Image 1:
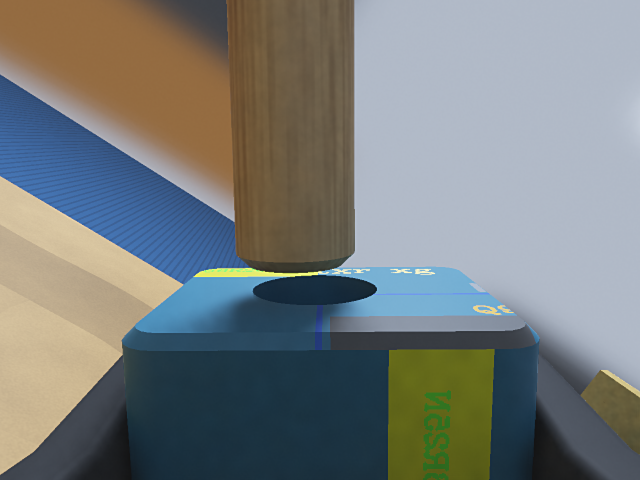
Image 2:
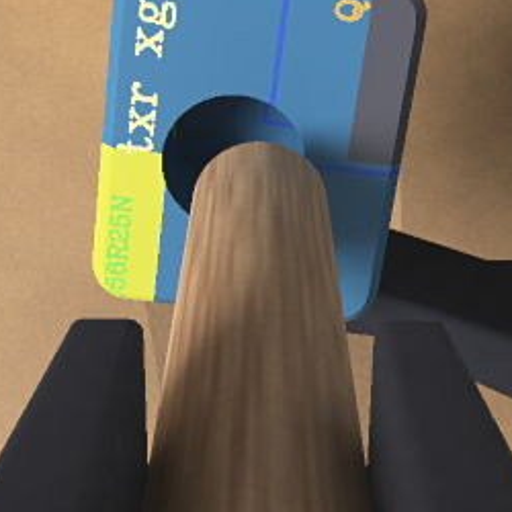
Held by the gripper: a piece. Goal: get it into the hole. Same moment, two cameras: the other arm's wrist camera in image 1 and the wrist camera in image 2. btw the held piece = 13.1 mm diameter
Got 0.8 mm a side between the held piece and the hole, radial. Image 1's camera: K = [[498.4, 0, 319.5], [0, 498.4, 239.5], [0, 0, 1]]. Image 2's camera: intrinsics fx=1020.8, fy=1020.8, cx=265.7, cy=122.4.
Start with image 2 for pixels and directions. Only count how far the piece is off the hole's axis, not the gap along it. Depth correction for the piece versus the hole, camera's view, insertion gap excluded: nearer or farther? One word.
nearer
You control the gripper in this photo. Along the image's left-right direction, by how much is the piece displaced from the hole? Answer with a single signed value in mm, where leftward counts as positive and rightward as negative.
-2.8 mm
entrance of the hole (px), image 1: (314, 288)
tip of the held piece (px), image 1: (295, 263)
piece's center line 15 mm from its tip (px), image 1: (293, 125)
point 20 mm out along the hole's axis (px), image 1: (312, 114)
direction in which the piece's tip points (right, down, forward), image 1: [0.01, 0.99, 0.14]
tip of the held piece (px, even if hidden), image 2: (260, 198)
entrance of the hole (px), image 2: (233, 163)
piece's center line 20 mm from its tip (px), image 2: (259, 298)
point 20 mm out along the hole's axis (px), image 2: (226, 252)
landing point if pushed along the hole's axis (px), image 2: (260, 185)
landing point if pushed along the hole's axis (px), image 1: (296, 294)
